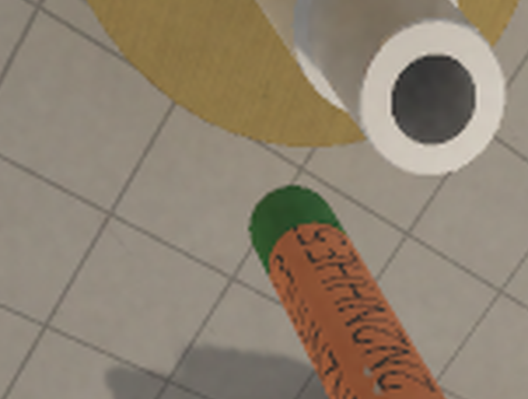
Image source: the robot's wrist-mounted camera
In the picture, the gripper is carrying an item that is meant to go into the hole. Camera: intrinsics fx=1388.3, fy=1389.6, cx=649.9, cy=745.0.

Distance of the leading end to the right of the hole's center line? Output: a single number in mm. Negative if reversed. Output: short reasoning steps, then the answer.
Leading end at (291, 225), hole at (434, 100)
Gap along the axis ≈ 10.6 mm
Pushed straight in, it lands at (270, 188)
Its miss has a component of 176.1 px to the left
Scale that way ≈ 7.6 px/mm
Offset = 176.1 / 7.6 = 23.2 mm
Answer: -23.2
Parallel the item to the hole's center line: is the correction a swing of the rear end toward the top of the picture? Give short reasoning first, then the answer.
Leading end at (291, 225)
30 mm back along its center line: (354, 340)
If it were straight, that would be at (360, 348)
The difference has a component of 9.9 px toward the top of the picture
At about 7.99 px/mm, that's 9.9 / 7.99 = 1.2 mm
Its rear end leans asin(1.2 / 30) = 2° that way, so its leading end points toward the bottom of the picture
Answer: no
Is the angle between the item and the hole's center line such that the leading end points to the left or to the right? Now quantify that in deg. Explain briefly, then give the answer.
Leading end at (291, 225)
30 mm back along its center line: (354, 340)
If it were straight, that would be at (360, 348)
The difference has a component of 4.6 px to the left
At about 8.92 px/mm, that's 4.6 / 8.92 = 0.5 mm
Its rear end leans asin(0.5 / 30) = 1° that way, so its leading end points to the right
Answer: right, 1°
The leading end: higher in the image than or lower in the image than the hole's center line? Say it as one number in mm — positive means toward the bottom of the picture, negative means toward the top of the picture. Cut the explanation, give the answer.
+7.0
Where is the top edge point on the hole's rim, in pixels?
(428, 54)
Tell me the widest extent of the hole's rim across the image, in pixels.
92 px
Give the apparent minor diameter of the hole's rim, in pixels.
84 px
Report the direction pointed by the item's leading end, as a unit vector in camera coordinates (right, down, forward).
[-0.40, -0.66, 0.64]
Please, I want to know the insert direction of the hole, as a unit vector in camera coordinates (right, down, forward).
[-0.41, -0.68, 0.60]
